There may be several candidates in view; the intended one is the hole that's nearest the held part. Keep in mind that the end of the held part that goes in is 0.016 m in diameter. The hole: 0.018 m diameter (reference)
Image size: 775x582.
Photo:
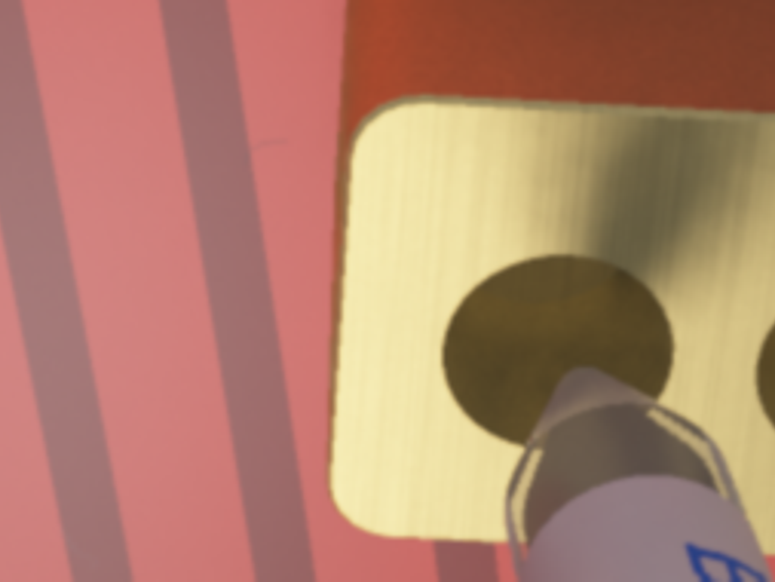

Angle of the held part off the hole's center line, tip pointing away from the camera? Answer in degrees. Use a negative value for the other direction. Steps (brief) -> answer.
If it were straight, the held part would be seen about 36° from end-on
It's seen about 33° from end-on
Its back end leans 36 - 33 = 3° closer to the camera, so its tip points farther from the camera
Answer: 3

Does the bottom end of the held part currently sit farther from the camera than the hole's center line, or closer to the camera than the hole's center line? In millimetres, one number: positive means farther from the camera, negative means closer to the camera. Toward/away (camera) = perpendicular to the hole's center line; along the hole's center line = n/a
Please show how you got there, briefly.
Tip at [583, 390], hole at [557, 354]
Gap along the axis ≈ 5.1 mm
Pushed straight in, it lands at [578, 350]
Its miss has a component of 1.4 px closer to the camera
Scale that way ≈ 10.93 px/mm
Offset = 1.4 / 10.93 = 0.1 mm
Answer: -0.1

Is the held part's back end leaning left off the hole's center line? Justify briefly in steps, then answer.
Tip at [583, 390]
20 mm back along its center line: [633, 554]
If it were straight, that would be at [609, 570]
The difference has a component of 25.6 px right
At about 15.05 px/mm, that's 25.6 / 15.05 = 1.7 mm
Its back end leans asin(1.7 / 20) = 5° that way, so its tip points left
Answer: no

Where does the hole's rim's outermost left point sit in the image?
[442, 369]

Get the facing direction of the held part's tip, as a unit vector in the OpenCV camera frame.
[-0.08, -0.32, 0.95]

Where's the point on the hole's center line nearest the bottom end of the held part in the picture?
[563, 394]
